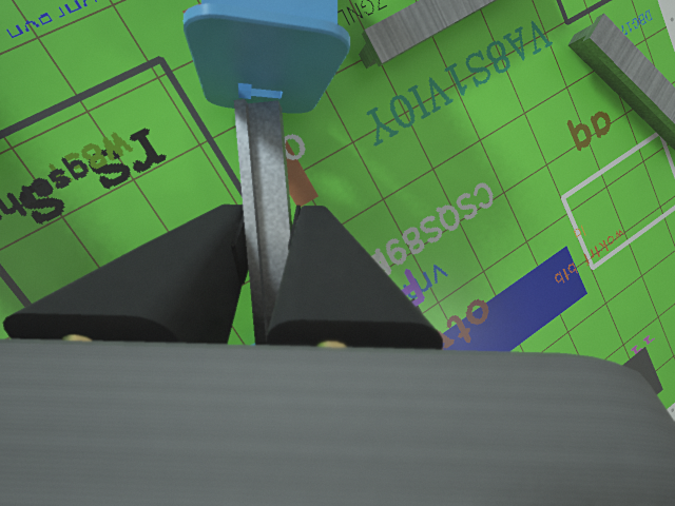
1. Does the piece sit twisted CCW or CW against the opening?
It sits twisted 16° CCW.

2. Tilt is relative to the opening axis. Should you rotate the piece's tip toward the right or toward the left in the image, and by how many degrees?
Toward the right, 5°

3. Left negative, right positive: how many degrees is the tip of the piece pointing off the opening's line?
-5°

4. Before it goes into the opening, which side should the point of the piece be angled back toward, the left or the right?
It should be angled back toward the right.

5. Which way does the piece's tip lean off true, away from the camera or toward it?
Away
